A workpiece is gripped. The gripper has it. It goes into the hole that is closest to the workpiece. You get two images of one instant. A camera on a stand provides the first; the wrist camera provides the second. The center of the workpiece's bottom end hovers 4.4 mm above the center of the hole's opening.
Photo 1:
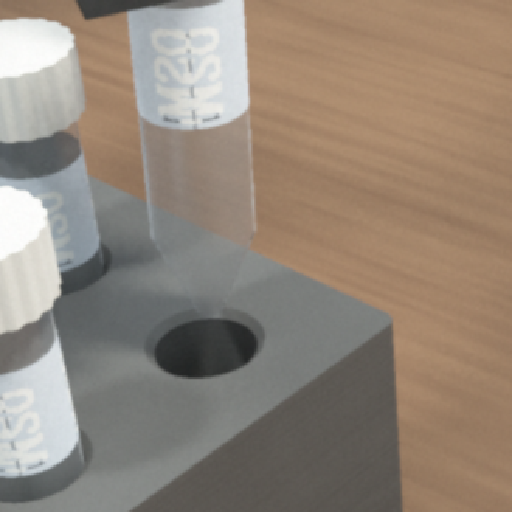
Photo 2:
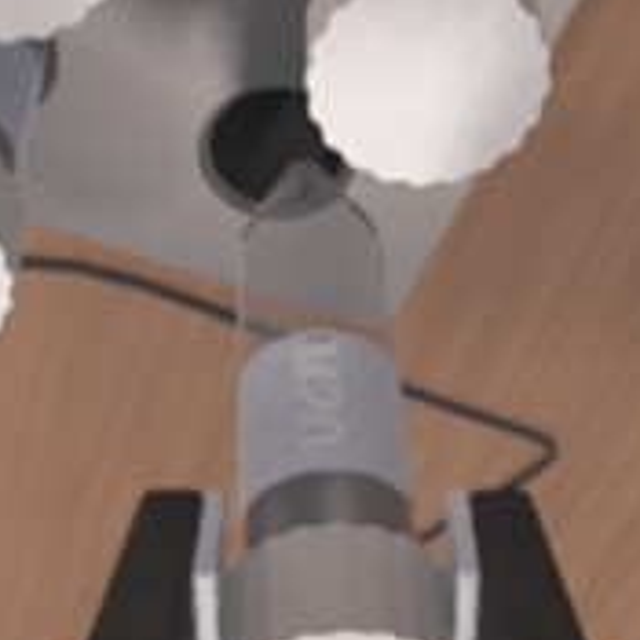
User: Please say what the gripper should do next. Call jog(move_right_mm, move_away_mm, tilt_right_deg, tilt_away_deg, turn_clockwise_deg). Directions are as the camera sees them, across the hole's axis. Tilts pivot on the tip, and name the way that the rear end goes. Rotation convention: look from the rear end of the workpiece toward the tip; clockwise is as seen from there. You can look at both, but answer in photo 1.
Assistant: jog(-1.6, -3.1, -3, -1, 0)
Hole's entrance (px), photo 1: (204, 341)
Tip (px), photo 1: (209, 309)
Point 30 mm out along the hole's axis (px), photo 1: (183, 192)
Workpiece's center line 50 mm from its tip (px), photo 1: (188, 40)
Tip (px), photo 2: (304, 174)
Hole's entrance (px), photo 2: (277, 154)
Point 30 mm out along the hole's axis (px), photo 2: (273, 301)
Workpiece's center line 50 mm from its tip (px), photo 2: (324, 462)
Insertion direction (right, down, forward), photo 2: [-0.01, -0.72, 0.70]
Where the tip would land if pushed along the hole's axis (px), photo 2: (304, 154)
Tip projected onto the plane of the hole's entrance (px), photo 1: (212, 330)

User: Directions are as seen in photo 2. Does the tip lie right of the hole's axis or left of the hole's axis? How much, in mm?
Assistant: Right, 3.5 mm
